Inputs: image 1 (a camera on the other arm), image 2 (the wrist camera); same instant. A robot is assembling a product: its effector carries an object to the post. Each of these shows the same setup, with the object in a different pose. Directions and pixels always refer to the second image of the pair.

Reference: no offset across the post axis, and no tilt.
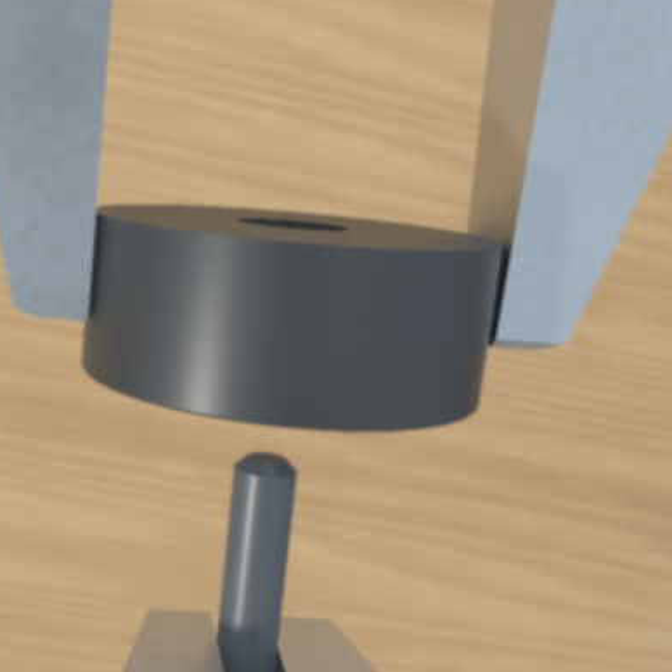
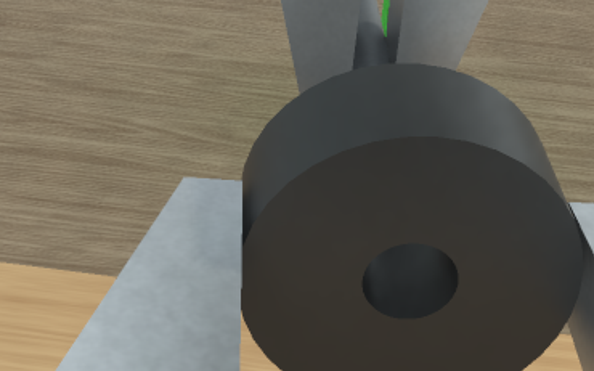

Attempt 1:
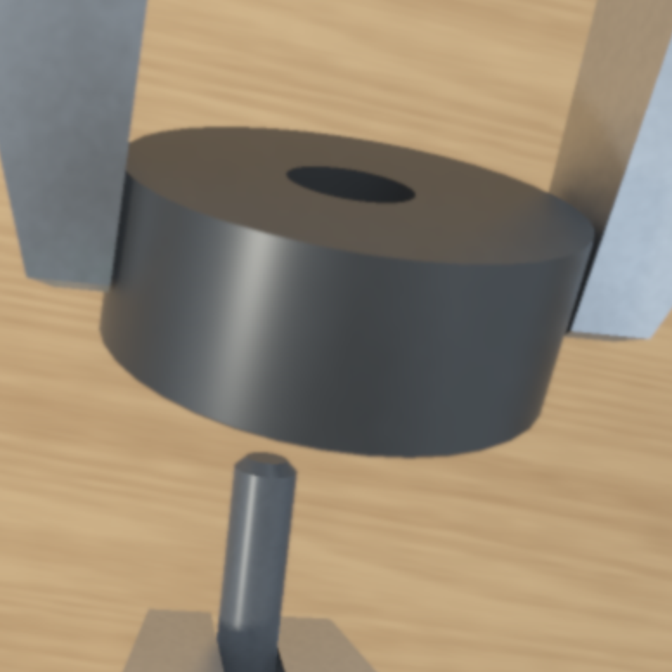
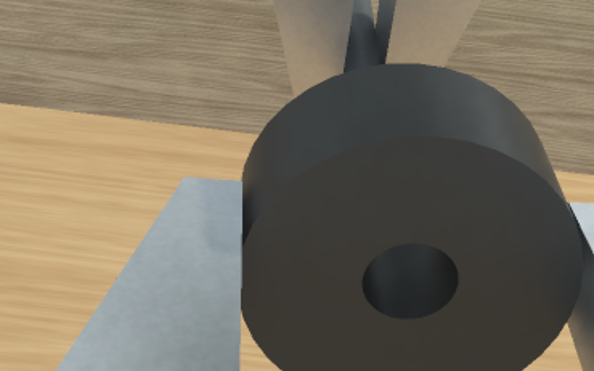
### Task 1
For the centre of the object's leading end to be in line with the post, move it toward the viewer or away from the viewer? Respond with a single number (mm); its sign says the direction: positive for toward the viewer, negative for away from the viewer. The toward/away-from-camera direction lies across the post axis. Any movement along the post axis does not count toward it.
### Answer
-11
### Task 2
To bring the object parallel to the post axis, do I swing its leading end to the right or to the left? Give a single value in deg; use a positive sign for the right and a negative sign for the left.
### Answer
1

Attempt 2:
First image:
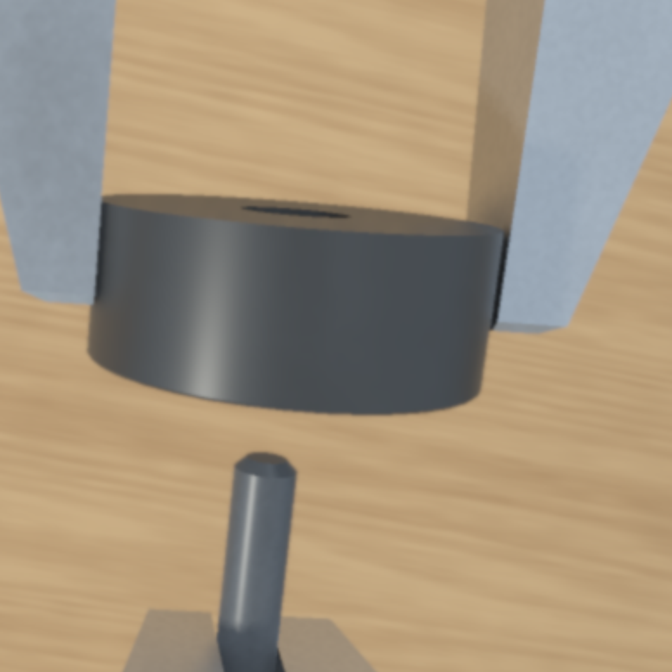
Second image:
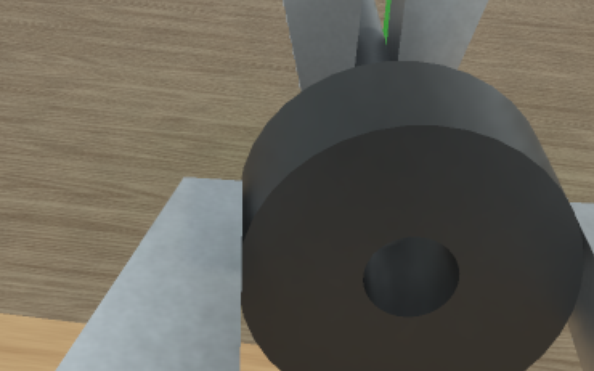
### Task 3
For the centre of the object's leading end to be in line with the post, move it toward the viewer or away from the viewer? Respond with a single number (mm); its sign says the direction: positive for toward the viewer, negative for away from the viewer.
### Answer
1
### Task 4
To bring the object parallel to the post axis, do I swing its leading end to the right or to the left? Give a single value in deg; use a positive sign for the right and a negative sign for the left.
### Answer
0
